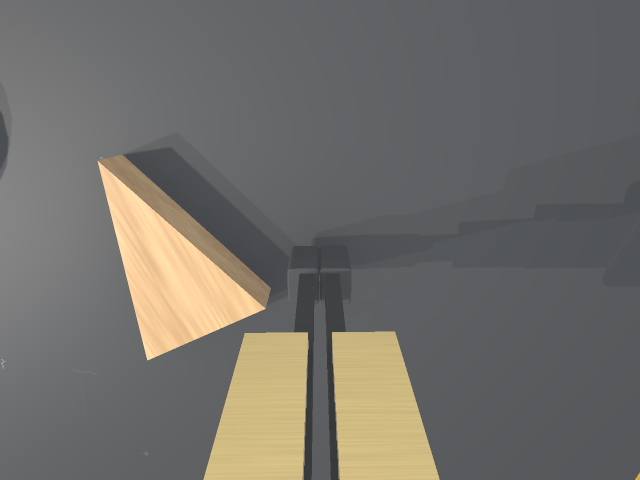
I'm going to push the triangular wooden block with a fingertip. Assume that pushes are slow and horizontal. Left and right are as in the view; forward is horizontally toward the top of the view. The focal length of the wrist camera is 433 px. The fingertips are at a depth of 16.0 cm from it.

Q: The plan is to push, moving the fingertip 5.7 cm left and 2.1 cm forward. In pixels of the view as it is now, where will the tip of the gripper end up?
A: [158, 205]

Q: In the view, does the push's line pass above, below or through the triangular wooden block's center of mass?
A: Above it

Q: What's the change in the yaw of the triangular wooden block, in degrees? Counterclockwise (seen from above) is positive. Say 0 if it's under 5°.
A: 18
